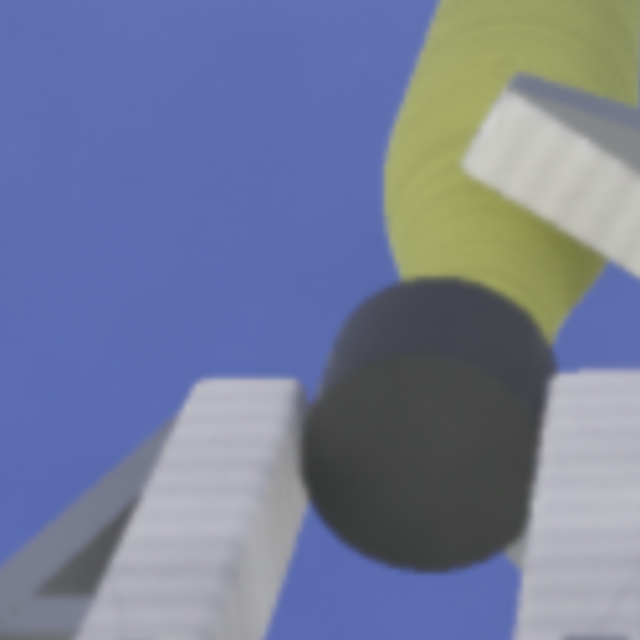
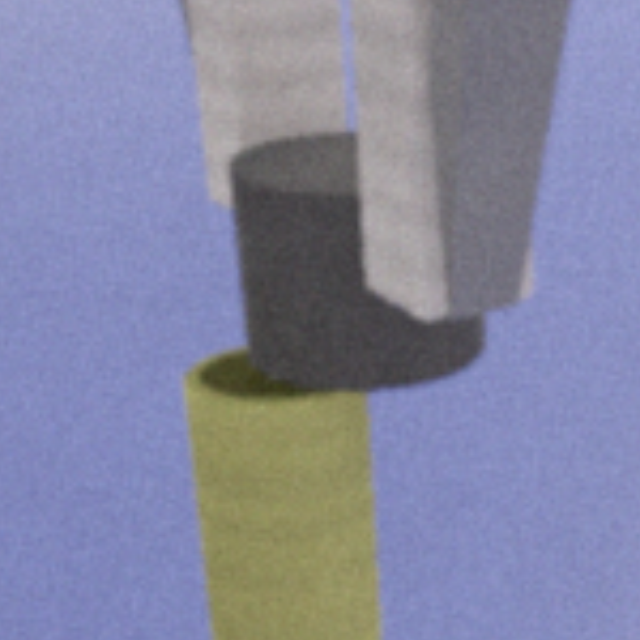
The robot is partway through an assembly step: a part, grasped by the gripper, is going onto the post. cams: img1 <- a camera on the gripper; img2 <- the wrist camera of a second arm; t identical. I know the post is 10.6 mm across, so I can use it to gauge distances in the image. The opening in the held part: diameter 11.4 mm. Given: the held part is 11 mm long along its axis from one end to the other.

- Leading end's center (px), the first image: [444, 379]
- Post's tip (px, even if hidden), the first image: [450, 463]
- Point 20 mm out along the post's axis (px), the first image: [414, 638]
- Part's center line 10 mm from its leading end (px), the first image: [425, 457]
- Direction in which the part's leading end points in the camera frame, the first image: [0.01, -0.47, 0.88]
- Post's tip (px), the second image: [275, 372]
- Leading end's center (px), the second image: [367, 351]
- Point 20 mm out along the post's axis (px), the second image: [244, 2]
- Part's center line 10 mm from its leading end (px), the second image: [356, 179]
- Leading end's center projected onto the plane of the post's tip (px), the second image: [367, 354]
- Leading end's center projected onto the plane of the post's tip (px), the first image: [444, 378]
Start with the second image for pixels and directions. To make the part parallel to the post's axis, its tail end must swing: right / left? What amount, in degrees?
Right, 1°
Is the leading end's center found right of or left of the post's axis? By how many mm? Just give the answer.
Right, 5.4 mm
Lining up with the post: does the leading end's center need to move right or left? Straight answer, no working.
Left
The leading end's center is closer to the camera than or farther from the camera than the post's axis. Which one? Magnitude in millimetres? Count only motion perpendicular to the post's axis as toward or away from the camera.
Farther, 2.4 mm
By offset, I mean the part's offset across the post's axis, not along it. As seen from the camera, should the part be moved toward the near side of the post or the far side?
near
